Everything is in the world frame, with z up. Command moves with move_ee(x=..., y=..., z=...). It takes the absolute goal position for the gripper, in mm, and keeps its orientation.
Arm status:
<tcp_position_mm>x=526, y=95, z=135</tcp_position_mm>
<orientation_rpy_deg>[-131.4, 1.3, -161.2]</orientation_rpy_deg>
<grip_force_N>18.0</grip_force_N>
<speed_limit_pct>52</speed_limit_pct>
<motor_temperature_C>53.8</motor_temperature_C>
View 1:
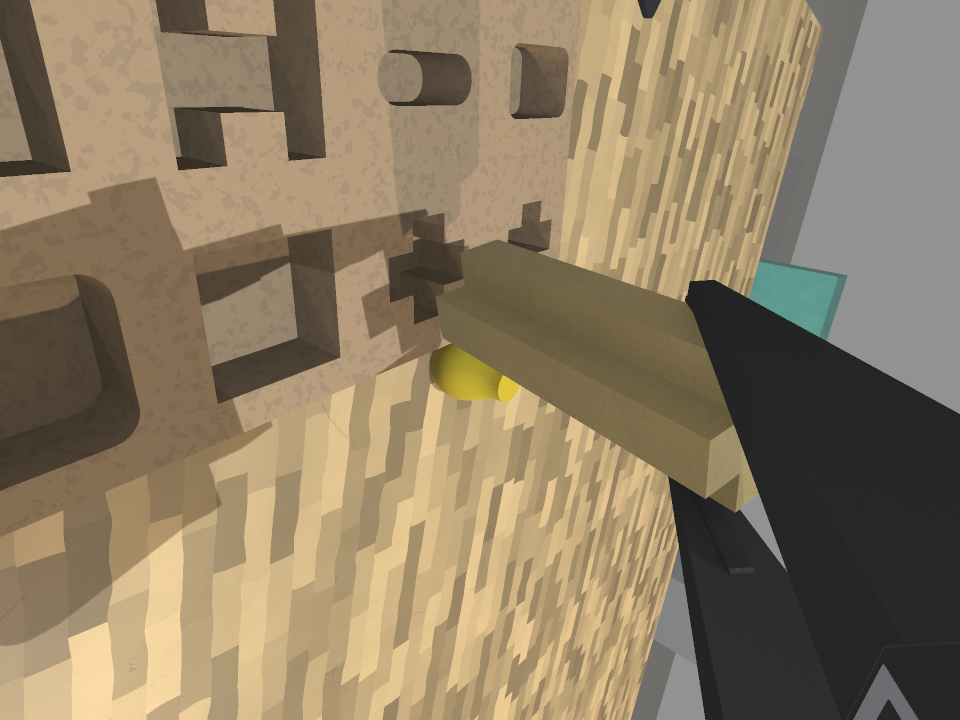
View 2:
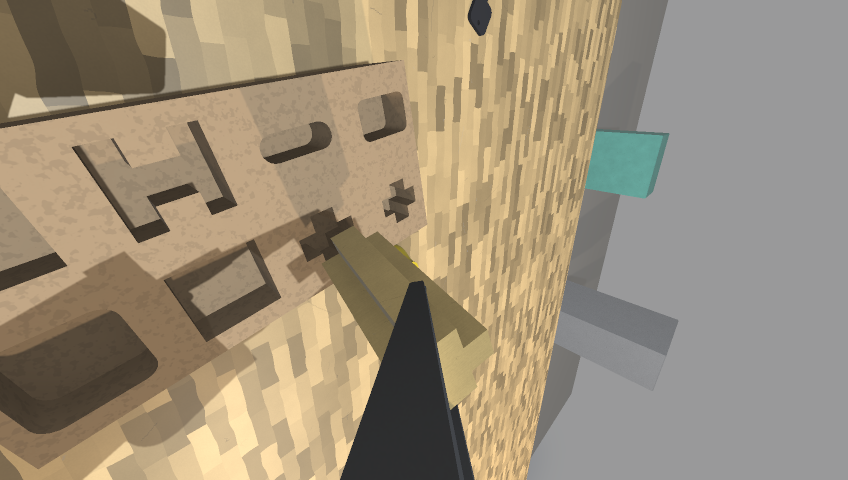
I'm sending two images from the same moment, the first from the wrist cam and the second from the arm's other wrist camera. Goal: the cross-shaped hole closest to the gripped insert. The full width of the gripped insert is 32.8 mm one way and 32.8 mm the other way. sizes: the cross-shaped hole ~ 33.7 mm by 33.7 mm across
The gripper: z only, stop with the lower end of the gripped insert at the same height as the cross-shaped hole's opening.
move_ee(x=526, y=95, z=111)
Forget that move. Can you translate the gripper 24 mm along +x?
move_ee(x=550, y=95, z=135)
